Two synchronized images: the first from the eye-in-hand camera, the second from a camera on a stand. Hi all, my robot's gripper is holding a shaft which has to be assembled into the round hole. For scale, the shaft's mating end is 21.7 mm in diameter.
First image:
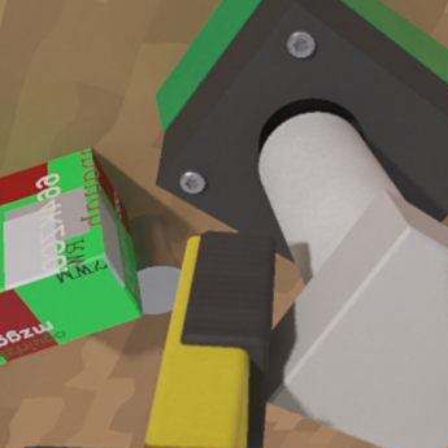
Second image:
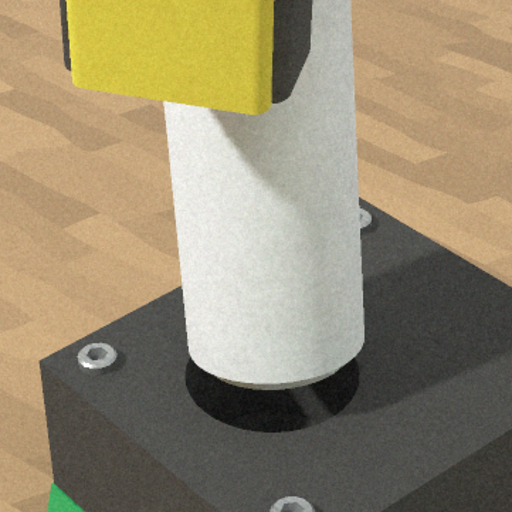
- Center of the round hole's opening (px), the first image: (312, 147)
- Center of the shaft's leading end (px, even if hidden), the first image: (310, 159)
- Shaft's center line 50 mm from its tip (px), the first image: (385, 296)
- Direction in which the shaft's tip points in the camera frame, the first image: [-0.28, -0.54, 0.79]
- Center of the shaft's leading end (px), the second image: (276, 354)
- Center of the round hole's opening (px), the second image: (271, 373)
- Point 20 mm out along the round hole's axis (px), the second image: (271, 246)
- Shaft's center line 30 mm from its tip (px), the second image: (260, 127)
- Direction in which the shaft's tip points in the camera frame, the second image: [0.14, 0.87, 0.48]
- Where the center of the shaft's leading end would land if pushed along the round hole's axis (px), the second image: (276, 377)
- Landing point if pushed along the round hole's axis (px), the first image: (309, 150)
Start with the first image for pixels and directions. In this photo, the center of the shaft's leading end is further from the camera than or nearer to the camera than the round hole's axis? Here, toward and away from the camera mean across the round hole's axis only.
Further
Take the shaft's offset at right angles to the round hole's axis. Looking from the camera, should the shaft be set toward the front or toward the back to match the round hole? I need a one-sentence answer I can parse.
It should be set toward the front.
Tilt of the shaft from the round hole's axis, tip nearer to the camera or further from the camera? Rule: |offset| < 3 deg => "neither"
Further
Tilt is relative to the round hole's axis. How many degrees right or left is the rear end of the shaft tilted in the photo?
10.8° right.
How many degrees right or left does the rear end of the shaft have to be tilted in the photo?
10.8° left.
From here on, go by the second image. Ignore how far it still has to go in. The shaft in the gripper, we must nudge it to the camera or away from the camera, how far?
Away from the camera, 0.6 mm.
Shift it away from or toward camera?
Away
